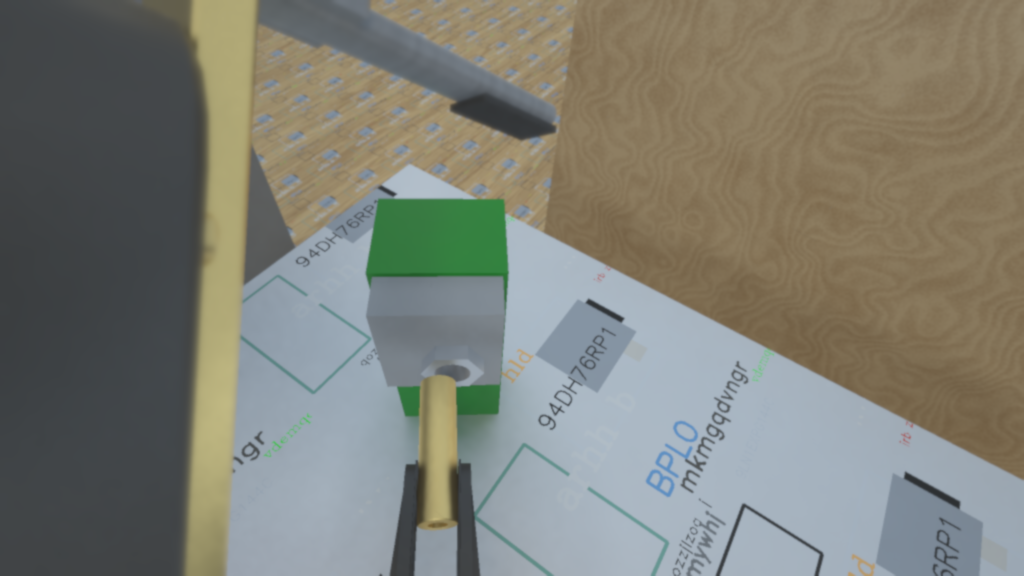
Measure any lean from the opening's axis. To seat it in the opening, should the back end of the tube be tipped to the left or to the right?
left
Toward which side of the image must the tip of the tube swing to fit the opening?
Right
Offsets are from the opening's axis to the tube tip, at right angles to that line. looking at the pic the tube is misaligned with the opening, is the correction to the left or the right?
to the right
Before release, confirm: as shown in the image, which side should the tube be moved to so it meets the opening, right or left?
Right
